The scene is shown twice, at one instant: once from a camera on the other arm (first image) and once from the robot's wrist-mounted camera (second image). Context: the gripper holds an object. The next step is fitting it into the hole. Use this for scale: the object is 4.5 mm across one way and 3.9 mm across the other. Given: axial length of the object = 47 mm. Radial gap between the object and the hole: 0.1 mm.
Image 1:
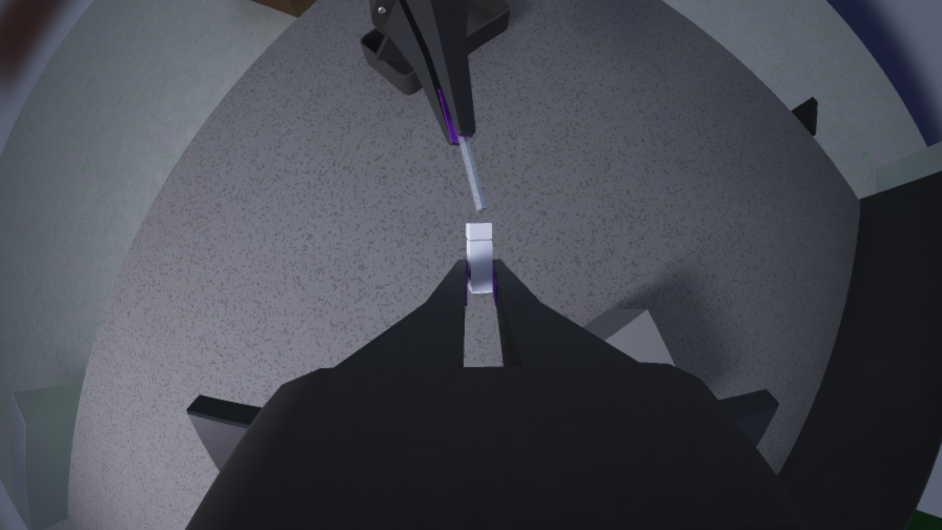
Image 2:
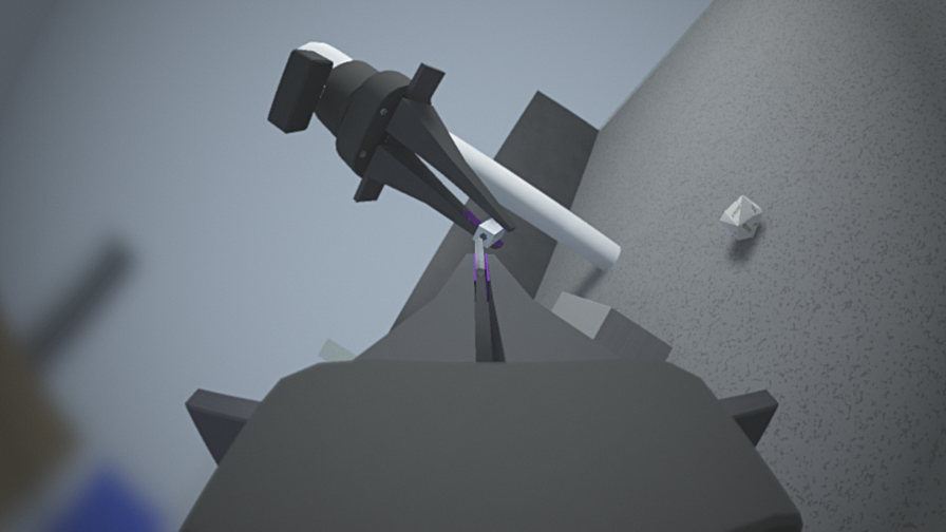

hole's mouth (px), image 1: [478, 223]
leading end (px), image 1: [481, 210]
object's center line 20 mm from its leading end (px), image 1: [470, 168]
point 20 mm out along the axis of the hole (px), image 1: [477, 174]
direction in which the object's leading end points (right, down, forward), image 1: [0.22, 0.96, -0.19]
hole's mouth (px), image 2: [483, 236]
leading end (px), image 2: [478, 241]
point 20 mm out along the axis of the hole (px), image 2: [469, 246]
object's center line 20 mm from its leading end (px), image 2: [479, 252]
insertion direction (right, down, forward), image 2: [0.36, -0.31, 0.88]
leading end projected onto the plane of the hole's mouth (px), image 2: [482, 238]
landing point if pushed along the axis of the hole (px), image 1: [481, 223]
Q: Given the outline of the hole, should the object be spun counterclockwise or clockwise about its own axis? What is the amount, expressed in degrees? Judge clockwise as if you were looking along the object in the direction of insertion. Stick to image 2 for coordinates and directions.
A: Unclear from this view: somewhere between 9° clockwise and 22° counterclockwise. I'd look again from closer, or from another side.
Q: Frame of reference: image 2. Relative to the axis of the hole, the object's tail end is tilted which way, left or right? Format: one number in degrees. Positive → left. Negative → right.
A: -21
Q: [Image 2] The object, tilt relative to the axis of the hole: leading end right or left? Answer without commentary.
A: left
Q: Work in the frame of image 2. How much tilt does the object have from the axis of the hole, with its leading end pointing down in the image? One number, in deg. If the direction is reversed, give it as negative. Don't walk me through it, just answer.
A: -1
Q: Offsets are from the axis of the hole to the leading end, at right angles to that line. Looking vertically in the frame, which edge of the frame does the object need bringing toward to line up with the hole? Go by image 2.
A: The top edge
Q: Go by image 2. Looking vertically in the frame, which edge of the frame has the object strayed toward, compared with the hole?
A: The bottom edge
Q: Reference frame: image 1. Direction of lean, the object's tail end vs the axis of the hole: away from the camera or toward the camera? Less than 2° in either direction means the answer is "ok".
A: away
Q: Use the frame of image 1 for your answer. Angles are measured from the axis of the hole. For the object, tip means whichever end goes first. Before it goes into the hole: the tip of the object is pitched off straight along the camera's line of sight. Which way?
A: Toward the lens
